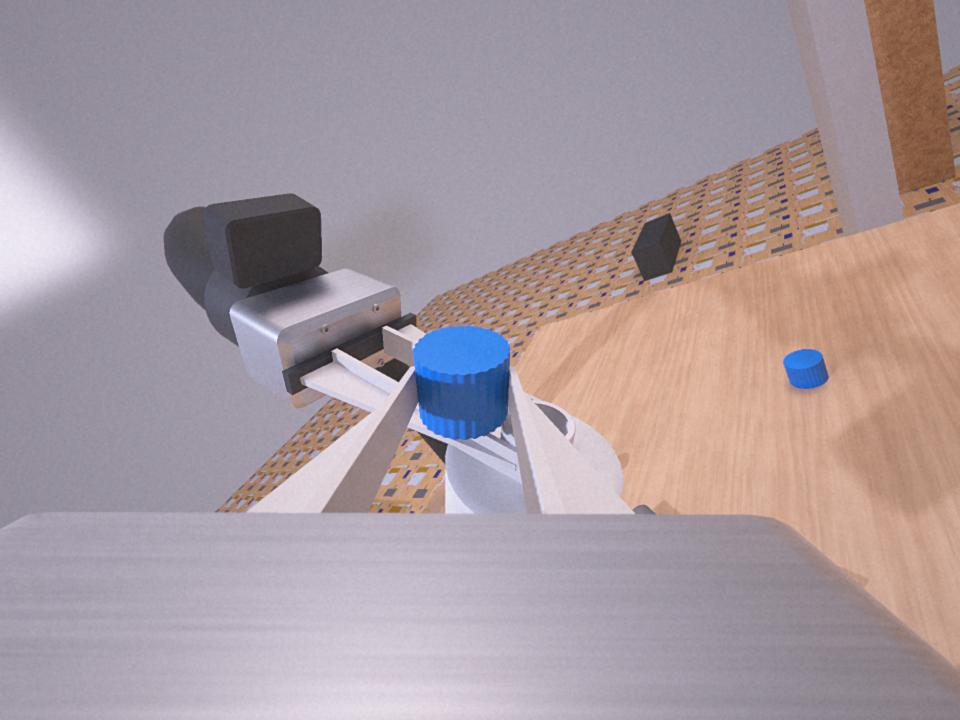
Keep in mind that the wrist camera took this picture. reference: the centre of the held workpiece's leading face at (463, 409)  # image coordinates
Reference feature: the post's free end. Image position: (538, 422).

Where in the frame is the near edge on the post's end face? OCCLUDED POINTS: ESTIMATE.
(539, 446)
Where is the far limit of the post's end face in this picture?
(538, 400)
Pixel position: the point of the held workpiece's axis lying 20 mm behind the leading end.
(462, 369)
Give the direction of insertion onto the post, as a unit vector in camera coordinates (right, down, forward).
[-0.04, 0.85, 0.53]
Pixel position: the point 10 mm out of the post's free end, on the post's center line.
(541, 403)
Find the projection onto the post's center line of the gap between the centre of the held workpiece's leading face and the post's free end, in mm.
1.4
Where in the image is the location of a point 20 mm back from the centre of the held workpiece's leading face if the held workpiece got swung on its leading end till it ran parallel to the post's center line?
(464, 370)
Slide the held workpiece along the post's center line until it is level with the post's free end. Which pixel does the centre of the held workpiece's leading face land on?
(463, 412)
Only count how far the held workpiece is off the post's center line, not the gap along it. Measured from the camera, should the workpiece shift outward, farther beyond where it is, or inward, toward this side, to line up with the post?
Inward
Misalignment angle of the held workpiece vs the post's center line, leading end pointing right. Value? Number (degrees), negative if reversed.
+3
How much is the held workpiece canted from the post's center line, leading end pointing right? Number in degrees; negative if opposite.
+3
